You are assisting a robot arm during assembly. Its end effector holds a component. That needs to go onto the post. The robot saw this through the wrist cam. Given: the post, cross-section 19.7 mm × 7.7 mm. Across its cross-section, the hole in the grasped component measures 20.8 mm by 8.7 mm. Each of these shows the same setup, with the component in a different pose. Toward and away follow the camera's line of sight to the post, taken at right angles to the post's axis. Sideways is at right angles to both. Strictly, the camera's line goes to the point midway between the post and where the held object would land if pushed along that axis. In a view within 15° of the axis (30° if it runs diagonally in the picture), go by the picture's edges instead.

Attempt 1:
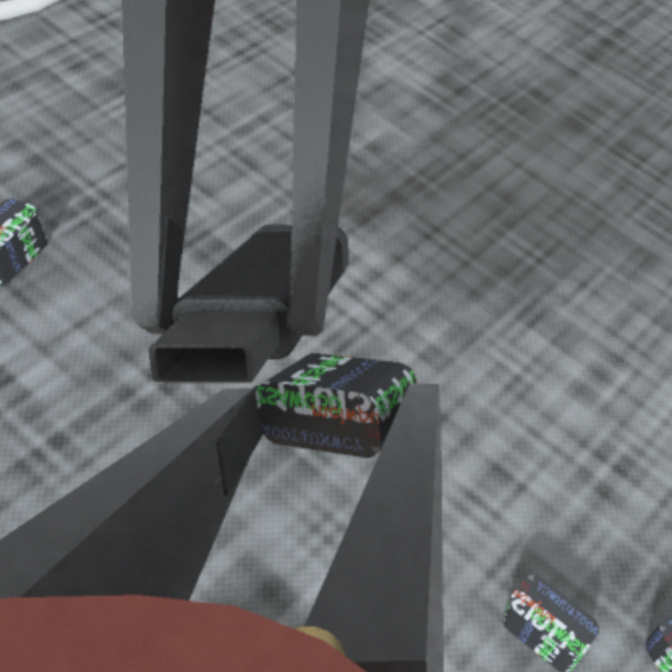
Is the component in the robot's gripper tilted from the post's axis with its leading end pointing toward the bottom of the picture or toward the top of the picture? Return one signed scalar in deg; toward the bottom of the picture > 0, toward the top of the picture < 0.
-1
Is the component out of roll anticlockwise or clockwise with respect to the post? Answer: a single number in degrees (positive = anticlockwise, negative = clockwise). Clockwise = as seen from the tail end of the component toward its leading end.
+2
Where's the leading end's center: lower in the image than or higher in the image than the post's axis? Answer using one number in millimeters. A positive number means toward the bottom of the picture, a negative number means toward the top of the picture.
+2.7
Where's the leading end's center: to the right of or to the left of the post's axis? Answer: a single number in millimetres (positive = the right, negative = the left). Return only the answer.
+31.0
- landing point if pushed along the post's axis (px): [363, 377]
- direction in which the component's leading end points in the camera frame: [0.35, -0.35, 0.87]

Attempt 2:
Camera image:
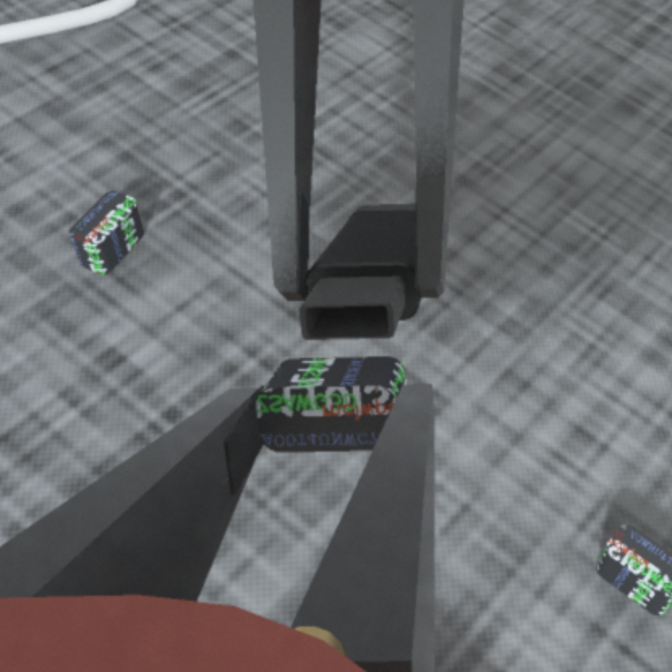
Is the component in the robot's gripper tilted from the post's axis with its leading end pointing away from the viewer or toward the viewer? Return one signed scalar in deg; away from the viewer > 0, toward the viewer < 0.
0
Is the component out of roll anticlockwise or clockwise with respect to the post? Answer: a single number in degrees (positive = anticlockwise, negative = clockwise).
0
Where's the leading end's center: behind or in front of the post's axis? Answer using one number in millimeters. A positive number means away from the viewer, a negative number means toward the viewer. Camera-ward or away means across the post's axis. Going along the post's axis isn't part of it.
+3.4
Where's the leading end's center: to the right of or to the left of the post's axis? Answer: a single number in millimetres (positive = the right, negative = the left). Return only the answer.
+4.8
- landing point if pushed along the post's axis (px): [361, 345]
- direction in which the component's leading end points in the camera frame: [0.00, -0.35, 0.94]
